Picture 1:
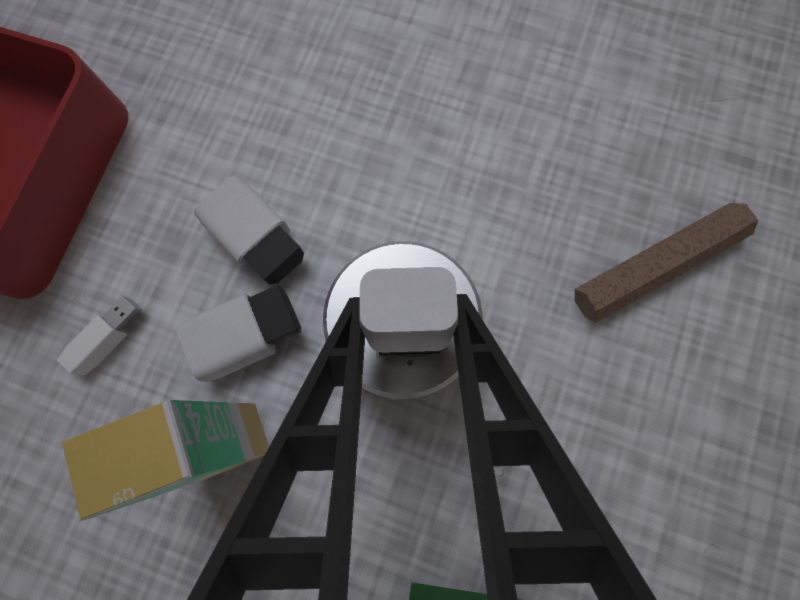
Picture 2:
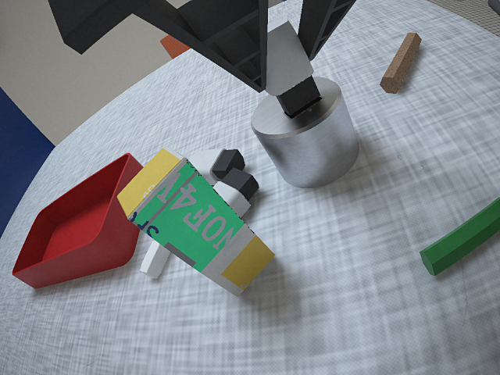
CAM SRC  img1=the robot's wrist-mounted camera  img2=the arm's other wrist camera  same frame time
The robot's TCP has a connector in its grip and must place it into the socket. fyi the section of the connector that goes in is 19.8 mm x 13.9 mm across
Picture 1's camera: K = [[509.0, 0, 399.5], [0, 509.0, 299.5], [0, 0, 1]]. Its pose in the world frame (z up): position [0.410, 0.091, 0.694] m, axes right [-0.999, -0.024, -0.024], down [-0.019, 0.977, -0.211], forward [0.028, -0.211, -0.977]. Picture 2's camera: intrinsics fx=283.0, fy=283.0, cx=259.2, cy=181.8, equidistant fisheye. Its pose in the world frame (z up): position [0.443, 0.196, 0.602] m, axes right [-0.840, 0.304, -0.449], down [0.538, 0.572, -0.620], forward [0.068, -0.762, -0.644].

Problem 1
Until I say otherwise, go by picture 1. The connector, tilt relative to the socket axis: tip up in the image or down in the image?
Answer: Down
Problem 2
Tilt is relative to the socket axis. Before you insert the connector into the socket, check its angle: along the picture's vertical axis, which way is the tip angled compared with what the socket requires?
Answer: Down
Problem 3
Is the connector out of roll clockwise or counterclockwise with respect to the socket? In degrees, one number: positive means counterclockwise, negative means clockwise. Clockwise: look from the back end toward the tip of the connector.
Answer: 0
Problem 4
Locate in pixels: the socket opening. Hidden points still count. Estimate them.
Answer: [408, 333]
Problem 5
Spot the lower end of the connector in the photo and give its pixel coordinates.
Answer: [408, 332]
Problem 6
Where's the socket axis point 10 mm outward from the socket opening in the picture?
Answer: [408, 328]
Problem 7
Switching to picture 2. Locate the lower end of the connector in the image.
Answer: [299, 101]
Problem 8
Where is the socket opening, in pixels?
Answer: [300, 104]
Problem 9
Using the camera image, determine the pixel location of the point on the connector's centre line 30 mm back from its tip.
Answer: [275, 53]
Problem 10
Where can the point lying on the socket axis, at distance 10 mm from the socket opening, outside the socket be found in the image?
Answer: [293, 89]
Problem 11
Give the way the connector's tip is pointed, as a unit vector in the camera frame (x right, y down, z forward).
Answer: [0.46, 0.65, 0.61]
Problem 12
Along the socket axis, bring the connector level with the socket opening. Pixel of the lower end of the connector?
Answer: [300, 104]
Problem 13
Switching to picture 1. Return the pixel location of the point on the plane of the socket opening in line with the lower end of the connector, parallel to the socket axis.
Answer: [408, 333]
